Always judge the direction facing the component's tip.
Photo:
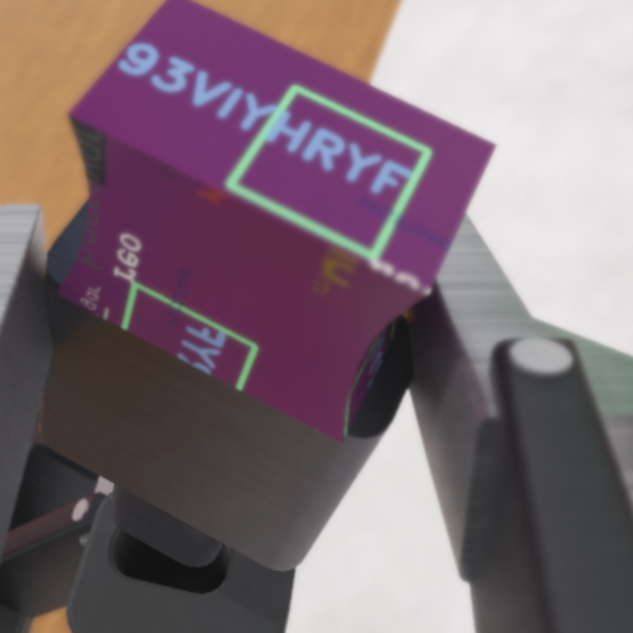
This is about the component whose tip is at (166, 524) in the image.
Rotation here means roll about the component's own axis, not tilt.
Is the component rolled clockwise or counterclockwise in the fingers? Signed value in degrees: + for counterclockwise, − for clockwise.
27
